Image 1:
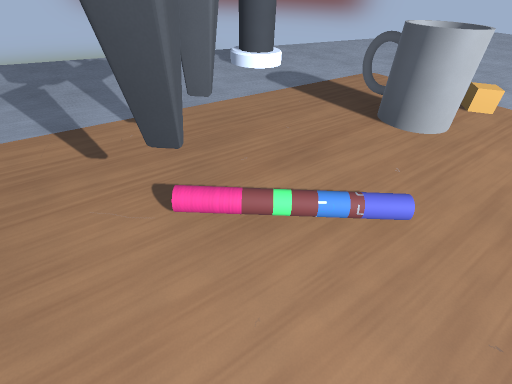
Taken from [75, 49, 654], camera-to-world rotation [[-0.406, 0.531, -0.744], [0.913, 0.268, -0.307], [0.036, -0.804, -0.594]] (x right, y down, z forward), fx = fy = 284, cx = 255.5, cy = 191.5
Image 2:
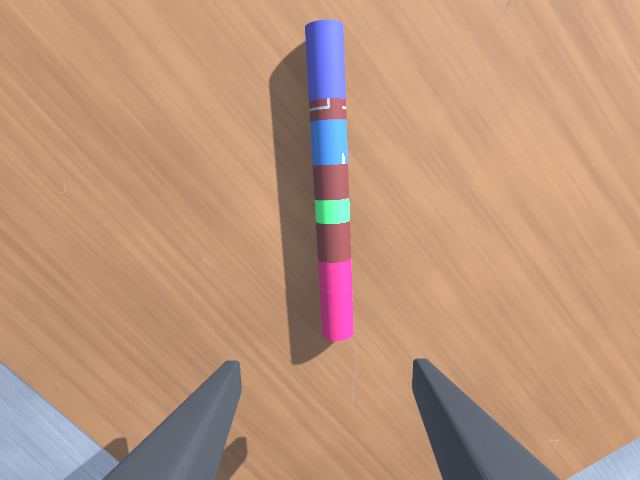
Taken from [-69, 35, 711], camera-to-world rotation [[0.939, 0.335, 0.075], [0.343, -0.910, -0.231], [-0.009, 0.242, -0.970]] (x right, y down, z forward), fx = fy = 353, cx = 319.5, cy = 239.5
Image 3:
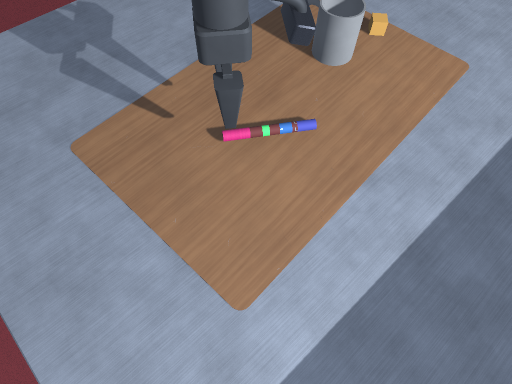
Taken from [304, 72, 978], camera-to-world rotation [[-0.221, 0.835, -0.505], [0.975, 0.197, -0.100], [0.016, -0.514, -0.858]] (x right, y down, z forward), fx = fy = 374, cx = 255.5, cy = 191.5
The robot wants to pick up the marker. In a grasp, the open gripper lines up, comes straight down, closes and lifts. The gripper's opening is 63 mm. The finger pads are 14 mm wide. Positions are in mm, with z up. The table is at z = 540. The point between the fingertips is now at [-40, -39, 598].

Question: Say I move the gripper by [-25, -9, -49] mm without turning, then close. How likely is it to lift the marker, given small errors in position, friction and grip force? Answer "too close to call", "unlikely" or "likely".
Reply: unlikely

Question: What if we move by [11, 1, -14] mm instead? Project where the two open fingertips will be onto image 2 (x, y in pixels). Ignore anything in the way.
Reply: [275, 361] and [429, 359]
